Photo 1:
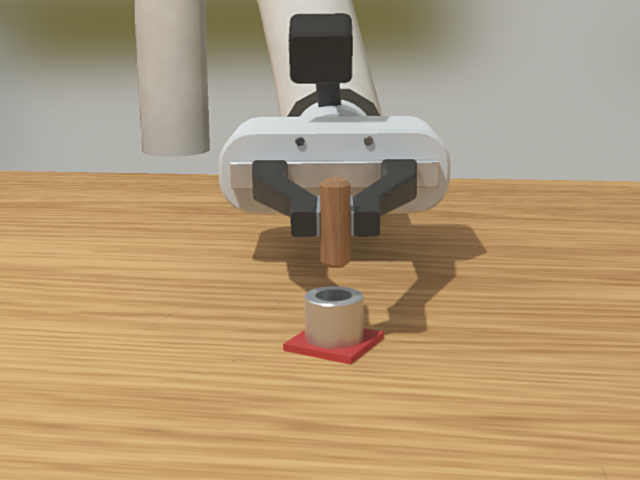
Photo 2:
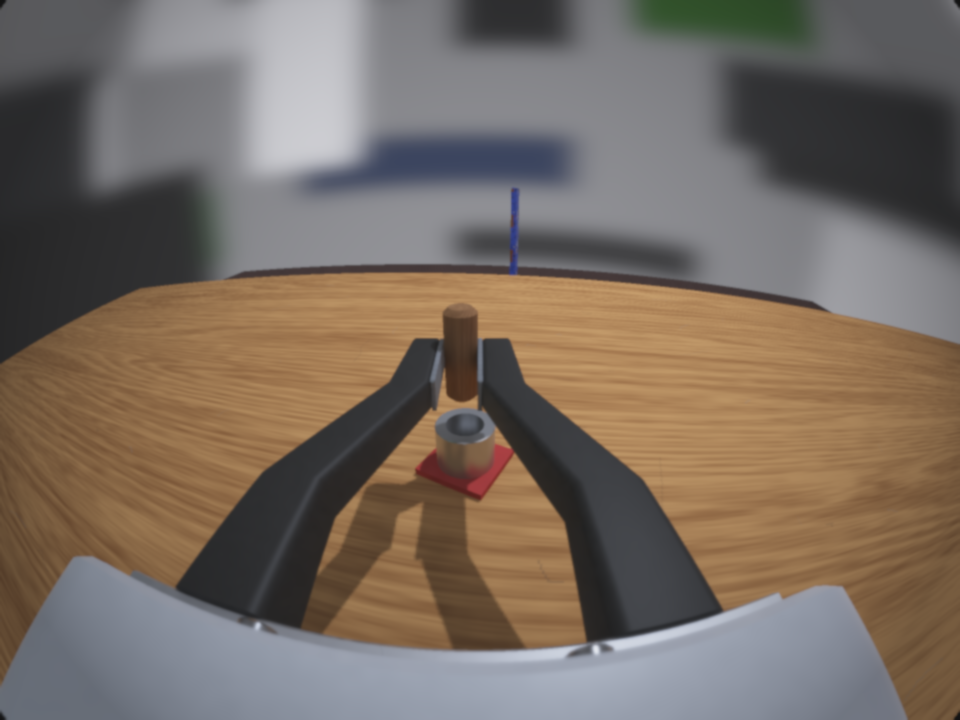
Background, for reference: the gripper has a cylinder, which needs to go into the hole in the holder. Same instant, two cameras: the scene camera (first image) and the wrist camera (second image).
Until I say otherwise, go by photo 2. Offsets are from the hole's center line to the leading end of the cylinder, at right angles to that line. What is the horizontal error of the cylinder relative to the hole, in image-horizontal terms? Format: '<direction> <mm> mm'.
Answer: left 0.7 mm
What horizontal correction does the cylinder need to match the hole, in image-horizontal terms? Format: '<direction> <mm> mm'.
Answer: right 0.7 mm
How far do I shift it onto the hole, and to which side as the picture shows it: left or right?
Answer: 0.7 mm to the right
